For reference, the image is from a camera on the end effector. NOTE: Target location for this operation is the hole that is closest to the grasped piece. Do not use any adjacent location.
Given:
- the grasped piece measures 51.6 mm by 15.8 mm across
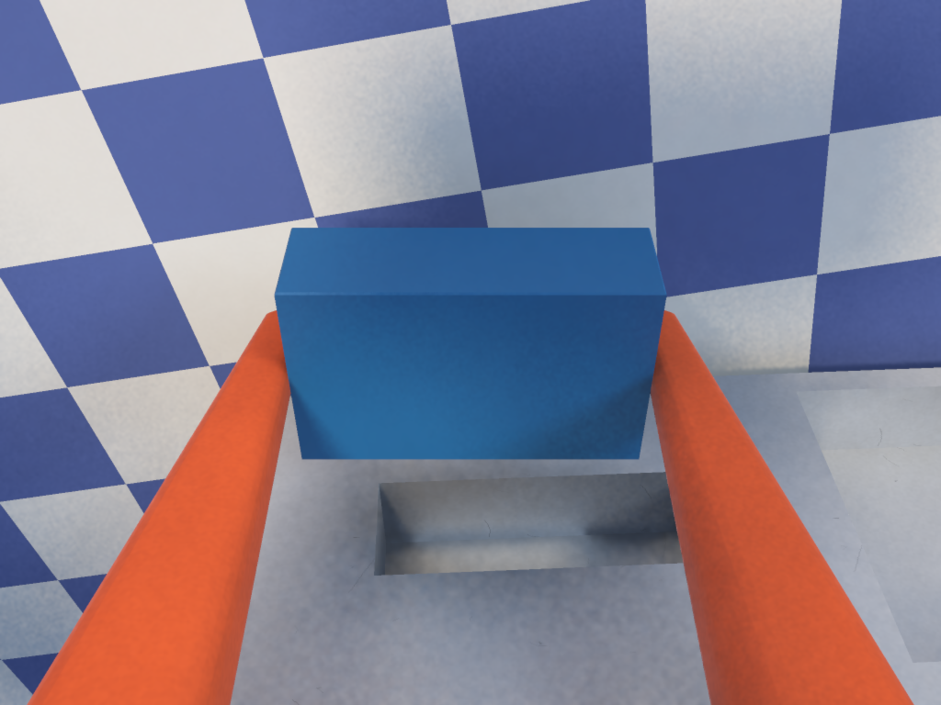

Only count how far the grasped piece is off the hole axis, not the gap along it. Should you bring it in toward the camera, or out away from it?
In toward the camera
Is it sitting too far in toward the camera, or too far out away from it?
Too far out away from it
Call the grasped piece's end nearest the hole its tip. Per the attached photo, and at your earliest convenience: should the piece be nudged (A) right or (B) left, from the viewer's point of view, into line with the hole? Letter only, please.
A
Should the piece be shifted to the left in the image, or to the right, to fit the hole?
It should be shifted to the right.
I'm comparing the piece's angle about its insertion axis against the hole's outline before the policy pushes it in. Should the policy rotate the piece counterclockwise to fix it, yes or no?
Yes.
